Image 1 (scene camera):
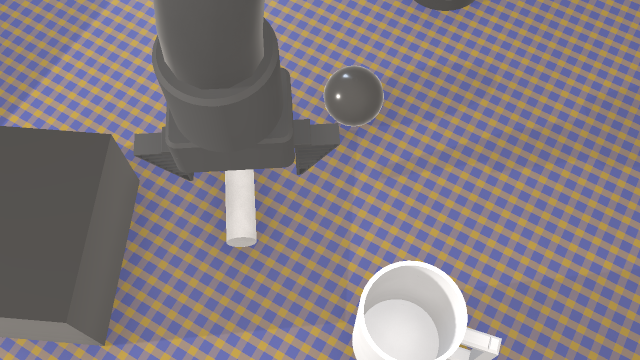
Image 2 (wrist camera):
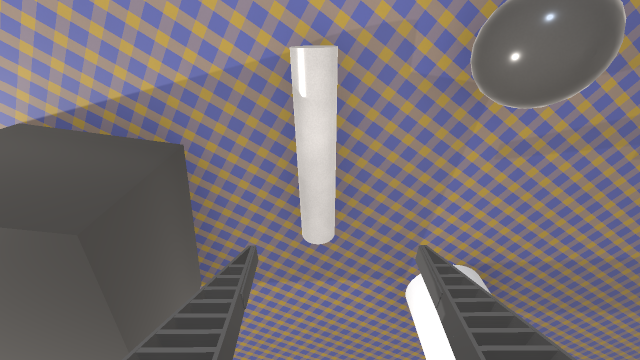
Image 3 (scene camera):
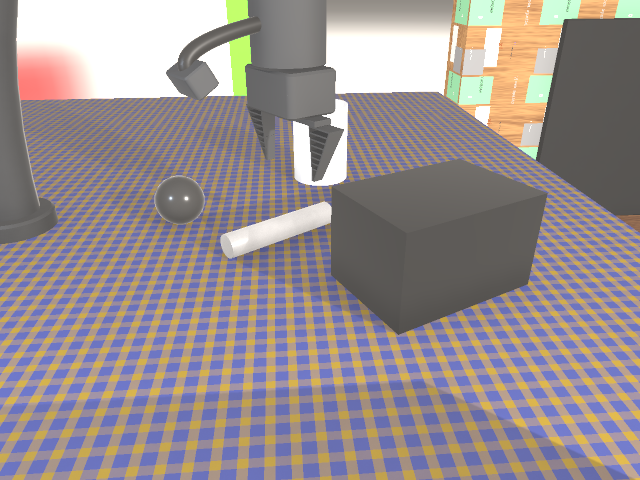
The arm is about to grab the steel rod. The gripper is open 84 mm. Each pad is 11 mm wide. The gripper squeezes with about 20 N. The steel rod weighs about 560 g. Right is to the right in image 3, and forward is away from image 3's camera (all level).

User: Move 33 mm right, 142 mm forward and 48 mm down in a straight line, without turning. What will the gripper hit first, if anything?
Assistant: The mug
